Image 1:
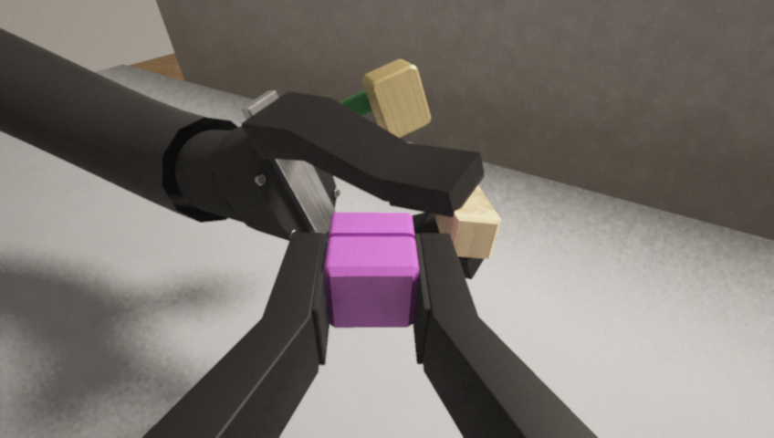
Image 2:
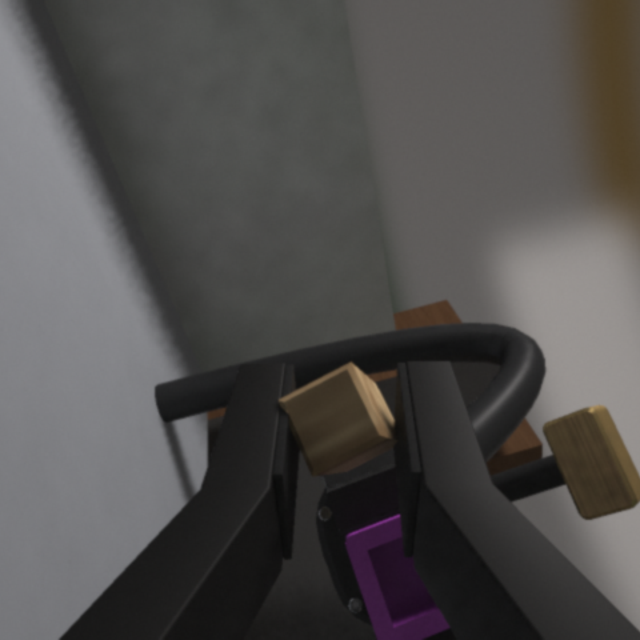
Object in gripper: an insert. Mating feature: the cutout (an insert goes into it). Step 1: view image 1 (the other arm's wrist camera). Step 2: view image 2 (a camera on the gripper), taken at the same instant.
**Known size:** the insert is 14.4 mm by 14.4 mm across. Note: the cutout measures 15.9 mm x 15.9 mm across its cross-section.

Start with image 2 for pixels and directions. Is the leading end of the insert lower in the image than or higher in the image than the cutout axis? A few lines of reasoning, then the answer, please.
Tip at [362, 427], cutout at [415, 574]
Gap along the axis ≈ 1.7 mm
Pushed straight in, it lands at [361, 428]
Its miss has a component of 145.9 px toward the top of the picture
Scale that way ≈ 4.76 px/mm
Offset = 145.9 / 4.76 = 30.7 mm
Answer: higher
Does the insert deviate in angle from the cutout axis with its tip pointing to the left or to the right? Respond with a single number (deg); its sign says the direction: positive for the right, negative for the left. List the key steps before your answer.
Tip at [362, 427]
30 mm back along its center line: [334, 419]
If it were straight, that would be at [366, 407]
The difference has a component of 31.6 px to the left
At about 5.71 px/mm, that's 31.6 / 5.71 = 5.5 mm
Its rear end leans asin(5.5 / 30) = 11° that way, so its tip points to the right
Answer: 11
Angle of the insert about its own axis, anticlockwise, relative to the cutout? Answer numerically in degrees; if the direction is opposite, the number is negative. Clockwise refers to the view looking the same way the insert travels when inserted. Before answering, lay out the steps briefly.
Across its tip, its midline runs from [350, 402] to [374, 452]
Matched to the cutout, that would run from [352, 401] to [371, 453]
So it's rolled about 6° anticlockwise
Answer: 6
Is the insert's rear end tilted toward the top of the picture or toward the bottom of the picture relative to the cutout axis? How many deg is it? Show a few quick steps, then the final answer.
Tip at [362, 427]
30 mm back along its center line: [334, 419]
If it were straight, that would be at [366, 407]
The difference has a component of 11.9 px toward the bottom of the picture
At about 5.73 px/mm, that's 11.9 / 5.73 = 2.1 mm
Its rear end leans asin(2.1 / 30) = 4° that way, so its tip points toward the top of the picture
Answer: down, 4°
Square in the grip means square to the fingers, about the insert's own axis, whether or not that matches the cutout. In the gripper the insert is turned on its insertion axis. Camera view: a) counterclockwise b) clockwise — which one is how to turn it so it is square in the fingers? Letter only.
b
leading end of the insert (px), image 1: [474, 239]
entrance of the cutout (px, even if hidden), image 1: [371, 243]
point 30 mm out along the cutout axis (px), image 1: [371, 189]
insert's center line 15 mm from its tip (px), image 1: [464, 218]
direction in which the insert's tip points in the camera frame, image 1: [0.04, 0.44, -0.90]
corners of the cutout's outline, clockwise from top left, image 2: [367, 550], [435, 523], [464, 598], [393, 627]
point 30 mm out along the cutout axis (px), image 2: [436, 597]
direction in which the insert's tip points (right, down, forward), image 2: [0.18, 0.23, 0.96]
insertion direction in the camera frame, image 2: [-0.01, 0.30, 0.95]
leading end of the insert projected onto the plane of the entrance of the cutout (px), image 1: [475, 243]
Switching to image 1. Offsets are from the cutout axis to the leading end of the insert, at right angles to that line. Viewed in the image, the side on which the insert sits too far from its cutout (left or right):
Right
